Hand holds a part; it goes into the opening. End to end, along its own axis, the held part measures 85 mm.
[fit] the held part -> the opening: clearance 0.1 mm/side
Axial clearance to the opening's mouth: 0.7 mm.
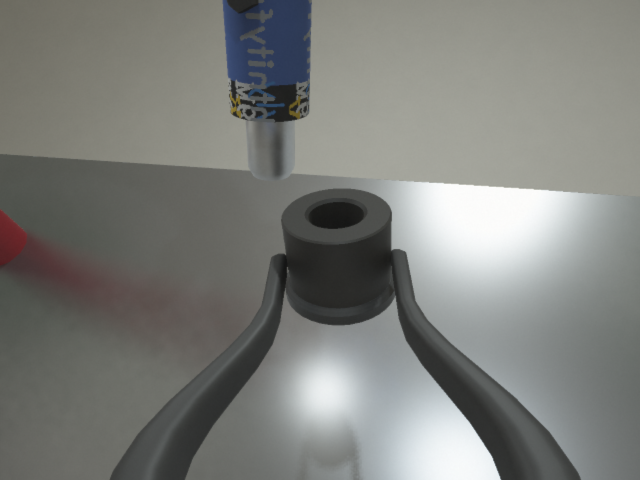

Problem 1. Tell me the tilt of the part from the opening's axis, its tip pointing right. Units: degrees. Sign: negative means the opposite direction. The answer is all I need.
-7
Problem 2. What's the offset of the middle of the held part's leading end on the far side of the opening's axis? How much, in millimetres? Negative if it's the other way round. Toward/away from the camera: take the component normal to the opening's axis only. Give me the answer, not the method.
+25.2
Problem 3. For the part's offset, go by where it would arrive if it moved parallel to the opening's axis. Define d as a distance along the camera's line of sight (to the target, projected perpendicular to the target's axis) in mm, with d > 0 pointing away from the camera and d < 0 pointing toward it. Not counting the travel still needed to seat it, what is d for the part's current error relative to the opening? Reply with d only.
25.2
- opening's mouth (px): [335, 212]
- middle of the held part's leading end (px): [271, 173]
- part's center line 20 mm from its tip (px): [269, 101]
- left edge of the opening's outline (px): [307, 215]
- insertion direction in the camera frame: [0.08, 0.84, 0.54]
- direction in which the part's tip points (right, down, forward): [-0.04, 0.86, 0.51]
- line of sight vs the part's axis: 68 degrees
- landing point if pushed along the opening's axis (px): [271, 175]
